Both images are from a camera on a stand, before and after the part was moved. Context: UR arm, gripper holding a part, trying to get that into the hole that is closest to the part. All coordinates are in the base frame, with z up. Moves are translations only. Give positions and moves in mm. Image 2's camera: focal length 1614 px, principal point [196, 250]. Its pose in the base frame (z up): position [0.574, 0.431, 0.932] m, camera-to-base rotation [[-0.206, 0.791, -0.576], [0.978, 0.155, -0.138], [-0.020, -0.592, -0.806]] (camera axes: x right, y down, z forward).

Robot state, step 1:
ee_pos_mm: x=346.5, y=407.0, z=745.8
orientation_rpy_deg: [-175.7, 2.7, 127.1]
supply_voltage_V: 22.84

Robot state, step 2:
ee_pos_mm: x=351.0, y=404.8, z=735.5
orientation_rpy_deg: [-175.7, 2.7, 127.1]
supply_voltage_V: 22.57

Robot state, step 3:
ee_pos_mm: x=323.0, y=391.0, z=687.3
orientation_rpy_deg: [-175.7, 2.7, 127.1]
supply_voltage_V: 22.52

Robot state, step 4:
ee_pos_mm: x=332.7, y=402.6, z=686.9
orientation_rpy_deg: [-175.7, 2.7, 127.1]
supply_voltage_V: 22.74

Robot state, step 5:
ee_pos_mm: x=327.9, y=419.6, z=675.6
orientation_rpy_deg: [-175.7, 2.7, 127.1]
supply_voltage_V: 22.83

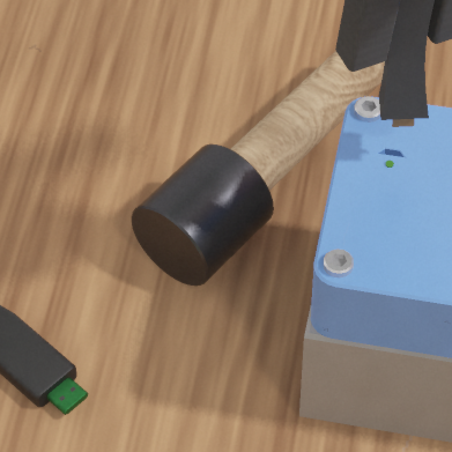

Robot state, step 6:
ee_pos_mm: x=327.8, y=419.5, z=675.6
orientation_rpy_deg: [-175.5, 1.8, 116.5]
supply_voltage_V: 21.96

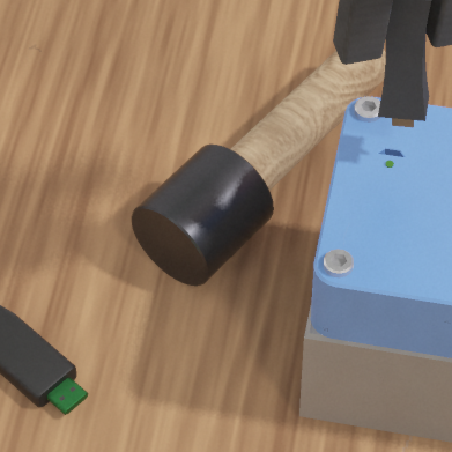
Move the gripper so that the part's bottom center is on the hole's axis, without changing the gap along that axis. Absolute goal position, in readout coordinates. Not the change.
x=326.5, y=417.7, z=675.6

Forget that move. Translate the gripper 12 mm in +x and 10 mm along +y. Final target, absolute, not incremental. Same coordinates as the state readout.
x=339.8, y=429.5, z=675.6

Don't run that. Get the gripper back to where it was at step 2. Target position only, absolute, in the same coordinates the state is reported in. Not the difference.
x=351.0, y=404.8, z=735.5
